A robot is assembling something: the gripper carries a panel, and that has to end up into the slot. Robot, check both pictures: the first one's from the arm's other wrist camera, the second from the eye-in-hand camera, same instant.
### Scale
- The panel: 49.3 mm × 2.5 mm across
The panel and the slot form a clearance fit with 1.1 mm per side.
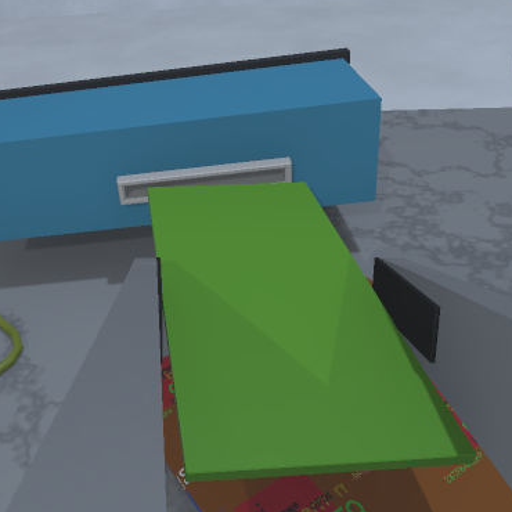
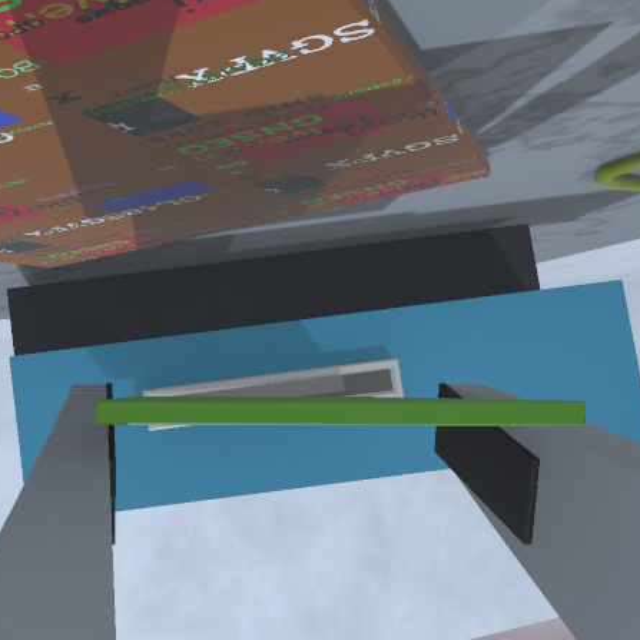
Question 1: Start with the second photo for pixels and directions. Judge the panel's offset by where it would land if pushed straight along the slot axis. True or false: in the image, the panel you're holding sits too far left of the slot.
True
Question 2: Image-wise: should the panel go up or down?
Up
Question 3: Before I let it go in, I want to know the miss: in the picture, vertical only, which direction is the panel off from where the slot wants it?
Down
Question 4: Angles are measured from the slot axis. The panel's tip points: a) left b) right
b
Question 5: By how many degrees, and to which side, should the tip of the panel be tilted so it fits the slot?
4° to the left
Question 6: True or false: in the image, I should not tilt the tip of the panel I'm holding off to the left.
False
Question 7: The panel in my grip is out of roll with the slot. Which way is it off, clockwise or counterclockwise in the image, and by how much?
Clockwise, by 7°.
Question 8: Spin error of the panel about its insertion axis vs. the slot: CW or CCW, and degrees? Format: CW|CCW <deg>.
CW 7
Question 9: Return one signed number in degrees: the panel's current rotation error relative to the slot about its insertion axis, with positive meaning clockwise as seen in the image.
7
